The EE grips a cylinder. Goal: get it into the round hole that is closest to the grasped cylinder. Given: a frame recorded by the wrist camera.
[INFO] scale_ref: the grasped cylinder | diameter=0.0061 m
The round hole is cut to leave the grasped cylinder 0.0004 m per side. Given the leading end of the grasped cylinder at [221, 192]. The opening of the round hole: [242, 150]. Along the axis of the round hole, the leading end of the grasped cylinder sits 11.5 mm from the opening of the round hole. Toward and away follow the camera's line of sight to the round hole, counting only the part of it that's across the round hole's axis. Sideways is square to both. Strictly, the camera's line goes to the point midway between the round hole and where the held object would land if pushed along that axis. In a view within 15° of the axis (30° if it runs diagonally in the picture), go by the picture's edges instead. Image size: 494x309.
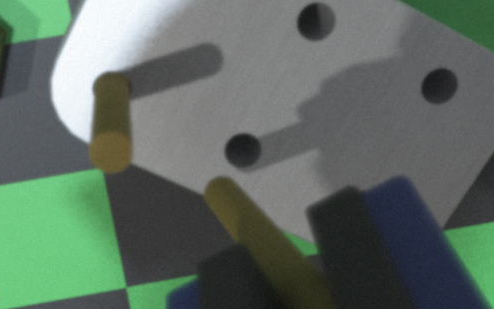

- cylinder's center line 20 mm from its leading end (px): [257, 235]
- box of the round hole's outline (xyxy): [224, 132, 261, 168]
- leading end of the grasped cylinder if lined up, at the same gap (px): [254, 174]
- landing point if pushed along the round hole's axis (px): [212, 167]
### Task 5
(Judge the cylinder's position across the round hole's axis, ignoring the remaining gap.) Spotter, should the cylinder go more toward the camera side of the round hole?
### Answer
Yes
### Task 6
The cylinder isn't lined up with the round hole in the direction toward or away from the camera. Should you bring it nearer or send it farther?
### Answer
Nearer
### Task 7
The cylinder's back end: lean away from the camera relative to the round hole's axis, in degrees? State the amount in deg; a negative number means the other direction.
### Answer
-3
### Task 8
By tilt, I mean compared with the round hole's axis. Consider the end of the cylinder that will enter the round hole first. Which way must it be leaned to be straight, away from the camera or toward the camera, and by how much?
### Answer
Toward the camera, 3°
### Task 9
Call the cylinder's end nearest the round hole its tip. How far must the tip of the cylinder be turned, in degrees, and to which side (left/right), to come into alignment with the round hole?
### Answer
9 degrees, right
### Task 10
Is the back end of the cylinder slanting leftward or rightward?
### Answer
It slants rightward.
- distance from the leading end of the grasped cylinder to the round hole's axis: 6 mm
